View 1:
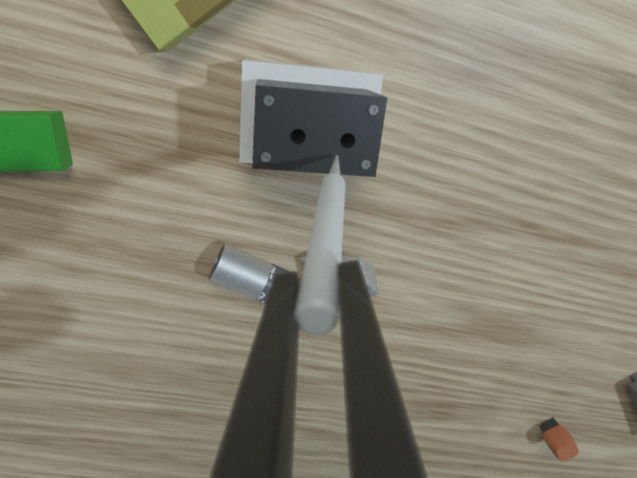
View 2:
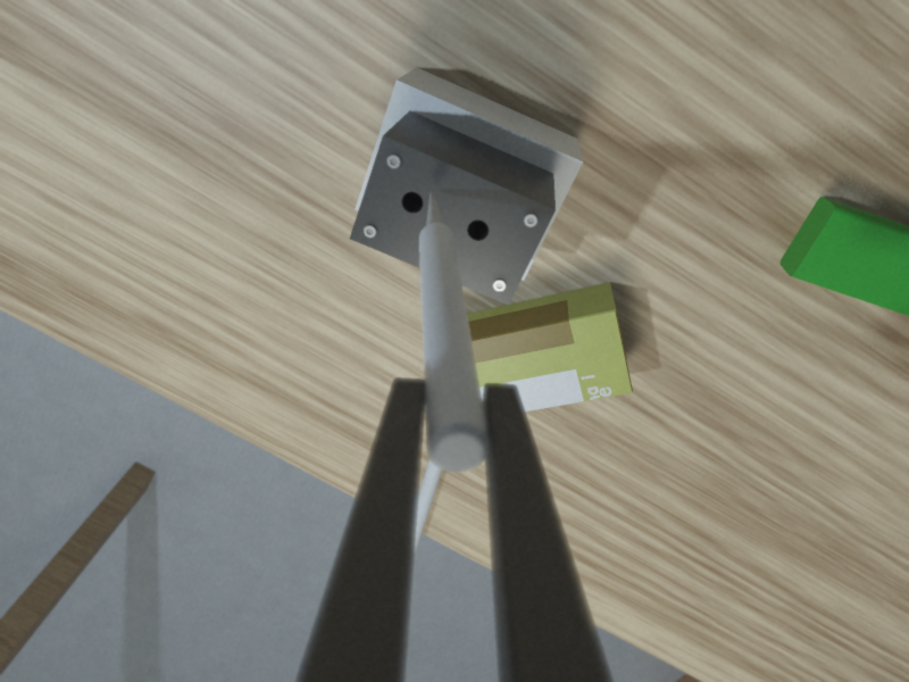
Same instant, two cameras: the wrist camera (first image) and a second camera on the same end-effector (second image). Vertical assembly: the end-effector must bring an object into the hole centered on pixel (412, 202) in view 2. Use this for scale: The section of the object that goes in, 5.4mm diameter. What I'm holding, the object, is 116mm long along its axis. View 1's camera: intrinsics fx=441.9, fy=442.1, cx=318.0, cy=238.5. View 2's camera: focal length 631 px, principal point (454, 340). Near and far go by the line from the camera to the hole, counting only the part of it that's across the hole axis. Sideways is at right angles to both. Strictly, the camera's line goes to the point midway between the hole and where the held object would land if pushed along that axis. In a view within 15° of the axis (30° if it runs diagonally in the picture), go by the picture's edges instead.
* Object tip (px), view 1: (337, 156)
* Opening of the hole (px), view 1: (347, 140)
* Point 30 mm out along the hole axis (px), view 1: (361, 156)
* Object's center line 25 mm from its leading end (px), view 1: (334, 174)
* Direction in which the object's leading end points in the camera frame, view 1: [0.07, -0.43, 0.90]
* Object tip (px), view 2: (431, 193)
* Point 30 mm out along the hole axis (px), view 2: (391, 236)
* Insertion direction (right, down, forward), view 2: [0.12, -0.49, 0.86]
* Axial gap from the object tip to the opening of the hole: 0.41 cm
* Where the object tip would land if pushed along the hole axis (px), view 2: (433, 189)
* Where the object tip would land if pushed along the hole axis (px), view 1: (335, 154)
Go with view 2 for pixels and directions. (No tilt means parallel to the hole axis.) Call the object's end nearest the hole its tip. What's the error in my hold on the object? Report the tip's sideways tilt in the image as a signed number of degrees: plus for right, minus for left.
-9°
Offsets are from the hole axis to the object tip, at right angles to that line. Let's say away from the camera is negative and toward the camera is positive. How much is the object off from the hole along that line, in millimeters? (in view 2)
+6.8 mm
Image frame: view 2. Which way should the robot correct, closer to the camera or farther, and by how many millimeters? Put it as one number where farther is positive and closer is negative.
+6.8 mm
